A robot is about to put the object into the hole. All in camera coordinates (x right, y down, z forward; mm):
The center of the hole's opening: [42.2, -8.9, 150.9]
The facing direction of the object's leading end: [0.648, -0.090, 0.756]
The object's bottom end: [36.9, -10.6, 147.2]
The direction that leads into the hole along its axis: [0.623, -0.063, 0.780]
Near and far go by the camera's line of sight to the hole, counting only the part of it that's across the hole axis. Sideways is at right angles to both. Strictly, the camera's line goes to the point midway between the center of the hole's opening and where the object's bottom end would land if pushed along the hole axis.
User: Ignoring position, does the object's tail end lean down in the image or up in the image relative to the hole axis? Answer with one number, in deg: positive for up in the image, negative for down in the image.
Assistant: -2
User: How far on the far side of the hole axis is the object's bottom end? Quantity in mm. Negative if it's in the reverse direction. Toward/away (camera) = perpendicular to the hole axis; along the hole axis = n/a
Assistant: 1.8
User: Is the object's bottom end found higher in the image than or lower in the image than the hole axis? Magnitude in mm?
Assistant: higher, 2.1 mm
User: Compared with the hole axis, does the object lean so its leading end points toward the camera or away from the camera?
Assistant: toward
